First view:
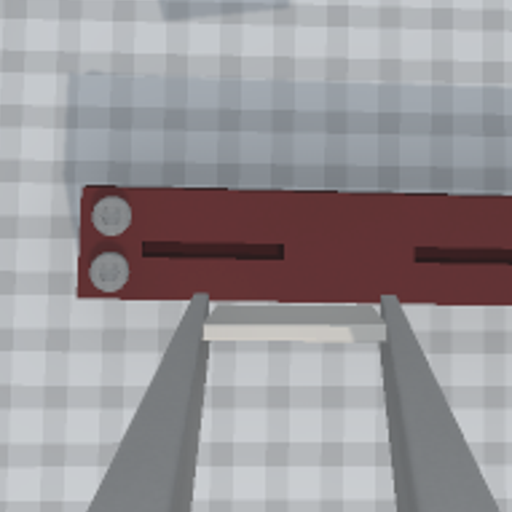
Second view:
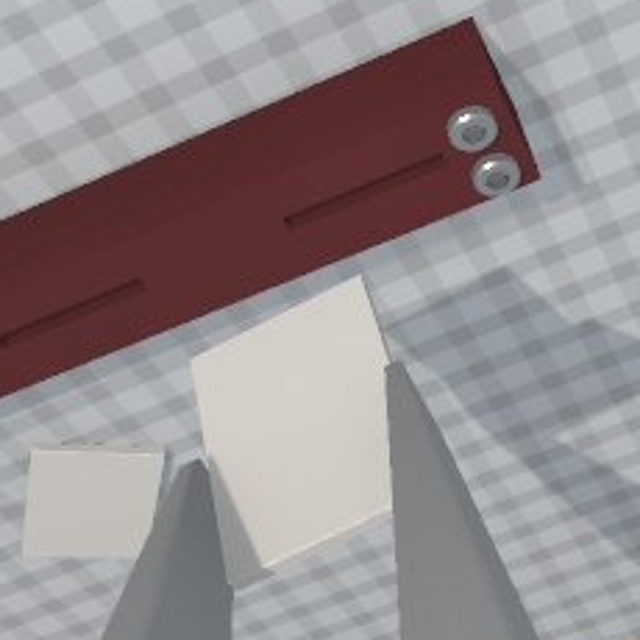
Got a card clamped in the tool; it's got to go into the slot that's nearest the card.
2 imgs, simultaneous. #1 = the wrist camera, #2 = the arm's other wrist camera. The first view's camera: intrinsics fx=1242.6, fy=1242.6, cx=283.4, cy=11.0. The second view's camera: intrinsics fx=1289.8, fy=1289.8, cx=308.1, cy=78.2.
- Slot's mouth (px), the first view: (213, 250)
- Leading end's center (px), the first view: (294, 312)
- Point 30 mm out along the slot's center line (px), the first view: (218, 265)
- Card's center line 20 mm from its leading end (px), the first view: (294, 324)
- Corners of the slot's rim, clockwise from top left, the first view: (142, 241), (284, 244), (283, 260), (141, 257)
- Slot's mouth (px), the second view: (364, 192)
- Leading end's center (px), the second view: (278, 320)
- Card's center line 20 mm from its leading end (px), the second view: (309, 449)
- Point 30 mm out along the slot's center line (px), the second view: (396, 353)
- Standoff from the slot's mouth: 24.6 mm
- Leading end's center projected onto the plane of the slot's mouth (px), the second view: (264, 190)
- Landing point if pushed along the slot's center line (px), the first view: (281, 294)

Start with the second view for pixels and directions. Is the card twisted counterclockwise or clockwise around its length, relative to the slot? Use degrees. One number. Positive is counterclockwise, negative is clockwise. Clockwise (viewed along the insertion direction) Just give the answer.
1

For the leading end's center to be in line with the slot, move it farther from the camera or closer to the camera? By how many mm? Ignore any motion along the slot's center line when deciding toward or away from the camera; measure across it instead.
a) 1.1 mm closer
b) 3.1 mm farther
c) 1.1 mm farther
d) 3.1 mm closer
b

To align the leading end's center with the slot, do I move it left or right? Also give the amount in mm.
13.8 mm right

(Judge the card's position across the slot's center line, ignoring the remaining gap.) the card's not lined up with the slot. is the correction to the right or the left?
to the right

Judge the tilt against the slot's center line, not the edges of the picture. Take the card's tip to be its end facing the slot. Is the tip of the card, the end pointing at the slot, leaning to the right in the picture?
No

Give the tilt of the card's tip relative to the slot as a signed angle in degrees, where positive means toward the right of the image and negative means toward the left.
-6°
